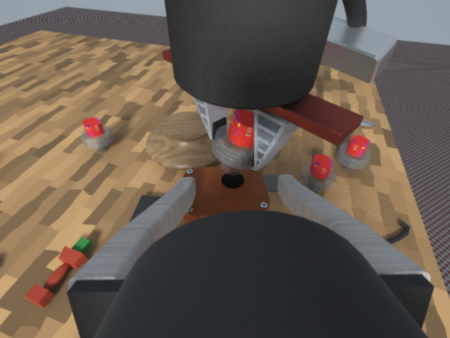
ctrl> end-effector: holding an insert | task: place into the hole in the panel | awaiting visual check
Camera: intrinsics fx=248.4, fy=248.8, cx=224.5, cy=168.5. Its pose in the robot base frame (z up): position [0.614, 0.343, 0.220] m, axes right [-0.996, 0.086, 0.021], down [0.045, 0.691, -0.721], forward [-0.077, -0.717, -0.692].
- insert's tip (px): [231, 168]
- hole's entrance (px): [232, 179]
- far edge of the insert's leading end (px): [231, 162]
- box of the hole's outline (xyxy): [221, 171, 244, 188]
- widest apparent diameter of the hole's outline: 24 px
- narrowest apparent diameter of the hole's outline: 17 px
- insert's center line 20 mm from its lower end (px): [238, 147]
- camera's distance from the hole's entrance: 19.0 cm
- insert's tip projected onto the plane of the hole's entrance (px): [230, 175]
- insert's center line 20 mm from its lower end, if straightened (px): [232, 148]

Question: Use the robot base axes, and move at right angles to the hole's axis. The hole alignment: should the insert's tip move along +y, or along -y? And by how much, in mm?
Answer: 5 mm +y

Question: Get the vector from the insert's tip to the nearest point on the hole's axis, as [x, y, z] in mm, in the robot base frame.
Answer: [-1.0, 5.2, 0.0]

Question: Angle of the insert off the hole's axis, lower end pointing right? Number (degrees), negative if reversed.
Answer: -13

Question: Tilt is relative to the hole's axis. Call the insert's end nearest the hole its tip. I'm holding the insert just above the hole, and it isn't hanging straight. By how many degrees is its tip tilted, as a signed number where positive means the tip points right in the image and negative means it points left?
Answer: -13°

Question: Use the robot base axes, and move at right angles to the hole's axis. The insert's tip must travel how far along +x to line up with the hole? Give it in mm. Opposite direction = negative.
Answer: -1

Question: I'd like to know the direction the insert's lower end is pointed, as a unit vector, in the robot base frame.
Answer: [0.23, 0.06, -0.97]

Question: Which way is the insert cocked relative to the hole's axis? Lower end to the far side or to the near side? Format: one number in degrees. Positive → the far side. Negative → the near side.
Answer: -5

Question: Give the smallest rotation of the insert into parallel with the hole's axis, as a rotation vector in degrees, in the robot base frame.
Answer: [-3, 14, 0]

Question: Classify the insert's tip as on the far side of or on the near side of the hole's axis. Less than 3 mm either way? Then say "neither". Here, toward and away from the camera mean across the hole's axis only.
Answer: far side

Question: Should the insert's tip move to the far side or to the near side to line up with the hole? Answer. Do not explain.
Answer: near side
